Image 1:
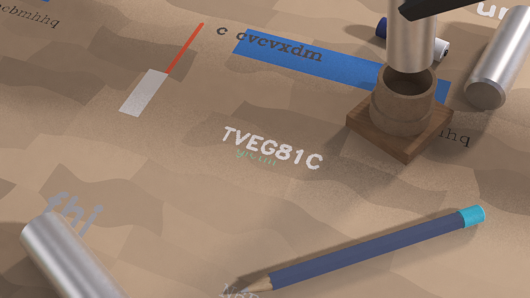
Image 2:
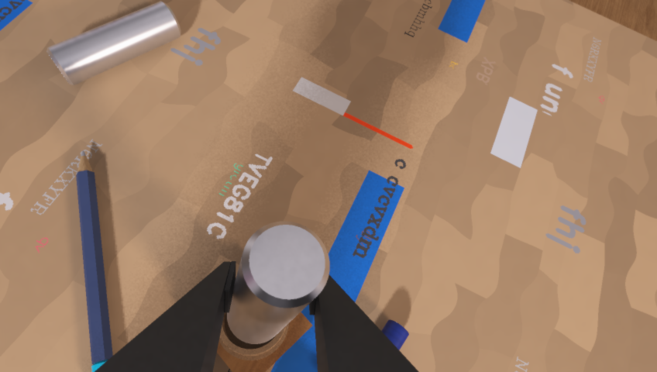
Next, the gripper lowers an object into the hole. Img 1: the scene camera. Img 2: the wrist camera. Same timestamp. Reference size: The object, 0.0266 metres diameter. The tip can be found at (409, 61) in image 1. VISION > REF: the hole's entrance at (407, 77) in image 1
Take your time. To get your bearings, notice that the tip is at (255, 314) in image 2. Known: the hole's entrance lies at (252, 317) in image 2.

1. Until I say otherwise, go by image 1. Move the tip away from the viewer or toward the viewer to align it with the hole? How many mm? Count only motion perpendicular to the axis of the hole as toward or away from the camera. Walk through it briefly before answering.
Tip at (409, 61), hole at (407, 77)
Gap along the axis ≈ 11.6 mm
Pushed straight in, it lands at (406, 75)
Its miss has a component of 2.1 px away from the viewer
Scale that way ≈ 1.2 px/mm
Offset = 2.1 / 1.2 = 1.8 mm
Answer: 1.8 mm toward
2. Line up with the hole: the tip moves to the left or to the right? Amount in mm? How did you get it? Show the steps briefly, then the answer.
Tip at (409, 61), hole at (407, 77)
Gap along the axis ≈ 11.6 mm
Pushed straight in, it lands at (406, 75)
Its miss has a component of 1.4 px to the left
Scale that way ≈ 1.73 px/mm
Offset = 1.4 / 1.73 = 0.8 mm
Answer: 0.8 mm right
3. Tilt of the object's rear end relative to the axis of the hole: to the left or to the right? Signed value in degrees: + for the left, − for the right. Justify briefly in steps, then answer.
Tip at (409, 61)
20 mm back along its center line: (411, 32)
If it were straight, that would be at (414, 34)
The difference has a component of 4.1 px to the left
At about 1.84 px/mm, that's 4.1 / 1.84 = 2.2 mm
Its rear end leans asin(2.2 / 20) = 6° that way, so its tip points to the right
Answer: 6
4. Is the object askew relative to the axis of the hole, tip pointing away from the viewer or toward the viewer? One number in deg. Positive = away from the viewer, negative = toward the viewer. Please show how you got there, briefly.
Tip at (409, 61)
20 mm back along its center line: (411, 32)
If it were straight, that would be at (414, 34)
The difference has a component of 2.0 px away from the viewer
At about 1.2 px/mm, that's 2.0 / 1.2 = 1.7 mm
Its rear end leans asin(1.7 / 20) = 5° that way, so its tip points toward the viewer
Answer: -5
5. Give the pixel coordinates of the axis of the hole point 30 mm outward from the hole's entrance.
(415, 39)
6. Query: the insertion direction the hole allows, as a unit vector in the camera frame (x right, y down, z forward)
[0.03, 0.62, 0.78]
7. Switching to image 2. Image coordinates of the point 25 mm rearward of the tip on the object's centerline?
(262, 302)
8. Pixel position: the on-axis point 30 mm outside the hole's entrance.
(251, 310)
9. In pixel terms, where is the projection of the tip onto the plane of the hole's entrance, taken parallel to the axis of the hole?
(256, 316)
